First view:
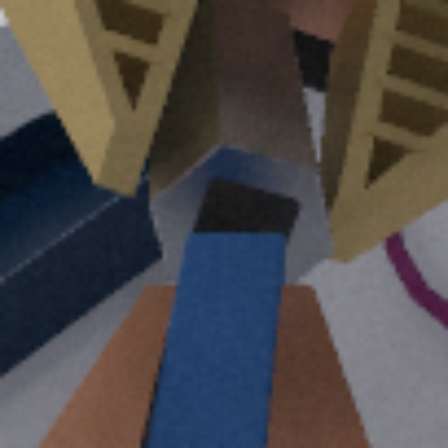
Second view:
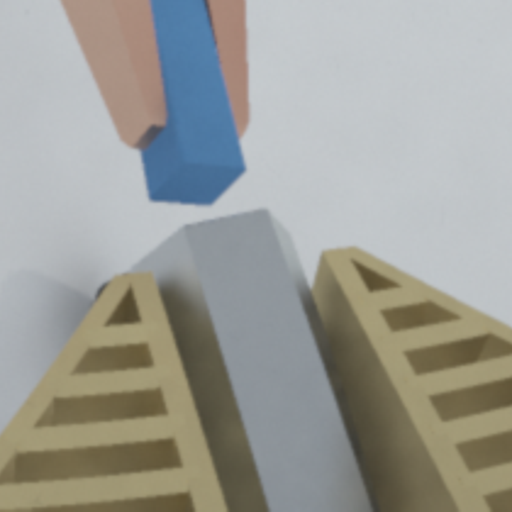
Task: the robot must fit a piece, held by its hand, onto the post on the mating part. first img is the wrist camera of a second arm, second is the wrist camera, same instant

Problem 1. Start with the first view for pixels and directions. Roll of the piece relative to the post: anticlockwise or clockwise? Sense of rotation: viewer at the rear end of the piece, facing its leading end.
Anticlockwise

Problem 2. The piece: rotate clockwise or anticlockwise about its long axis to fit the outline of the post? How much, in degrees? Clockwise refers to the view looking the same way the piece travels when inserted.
Clockwise, 20.4°

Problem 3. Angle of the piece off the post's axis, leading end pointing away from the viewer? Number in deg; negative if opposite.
0.3

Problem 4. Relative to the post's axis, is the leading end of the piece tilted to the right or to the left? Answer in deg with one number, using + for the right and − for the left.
6.2

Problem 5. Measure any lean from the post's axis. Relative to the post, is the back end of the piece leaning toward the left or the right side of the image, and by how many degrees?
Toward the left side, 6.2 degrees

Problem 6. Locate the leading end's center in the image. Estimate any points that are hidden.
(242, 229)

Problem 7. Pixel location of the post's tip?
(237, 274)

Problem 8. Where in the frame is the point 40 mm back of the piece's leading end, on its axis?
(230, 74)

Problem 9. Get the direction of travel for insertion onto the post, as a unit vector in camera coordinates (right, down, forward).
[0.02, 0.51, -0.86]

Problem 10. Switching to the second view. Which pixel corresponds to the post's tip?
(197, 185)

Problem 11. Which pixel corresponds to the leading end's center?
(211, 249)

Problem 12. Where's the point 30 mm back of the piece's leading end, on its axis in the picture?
(283, 479)

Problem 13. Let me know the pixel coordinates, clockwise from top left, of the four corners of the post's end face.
(183, 161), (249, 168), (211, 206), (146, 201)

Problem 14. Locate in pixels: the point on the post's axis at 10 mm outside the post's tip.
(212, 255)

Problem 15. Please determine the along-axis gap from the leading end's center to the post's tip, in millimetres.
9.2 mm

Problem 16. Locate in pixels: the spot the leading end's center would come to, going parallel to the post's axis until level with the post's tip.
(197, 185)

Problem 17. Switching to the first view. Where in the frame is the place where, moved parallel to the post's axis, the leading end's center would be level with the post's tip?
(237, 274)

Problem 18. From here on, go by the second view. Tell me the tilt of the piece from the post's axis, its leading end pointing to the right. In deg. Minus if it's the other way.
-5.6

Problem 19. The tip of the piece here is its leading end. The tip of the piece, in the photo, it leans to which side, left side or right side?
left
